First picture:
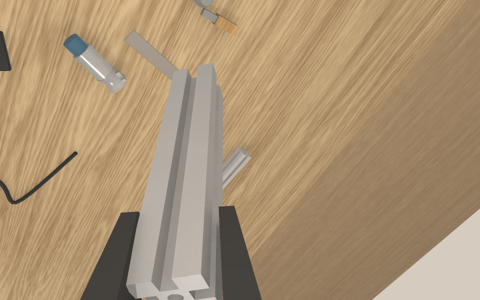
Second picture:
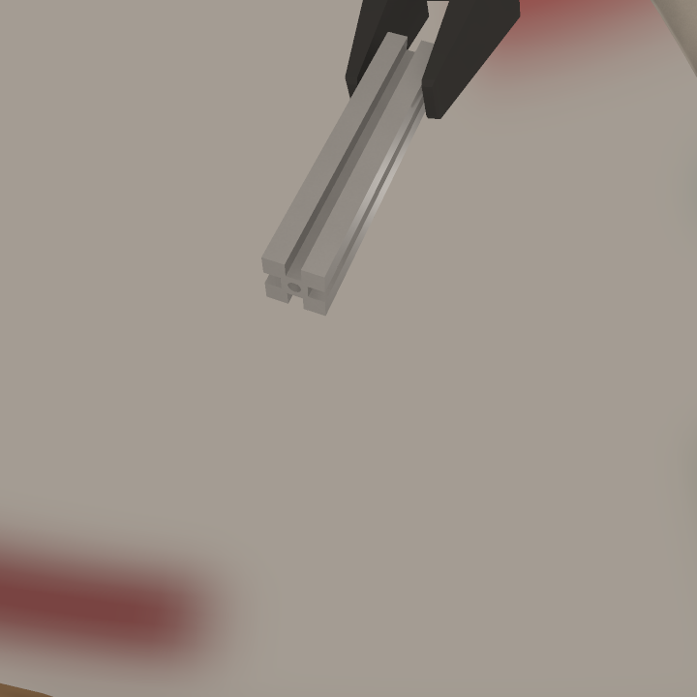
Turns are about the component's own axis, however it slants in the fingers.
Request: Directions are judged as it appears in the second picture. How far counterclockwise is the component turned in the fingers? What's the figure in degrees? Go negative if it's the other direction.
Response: -13
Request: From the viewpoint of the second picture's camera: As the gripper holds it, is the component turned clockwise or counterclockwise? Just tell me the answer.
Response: Clockwise
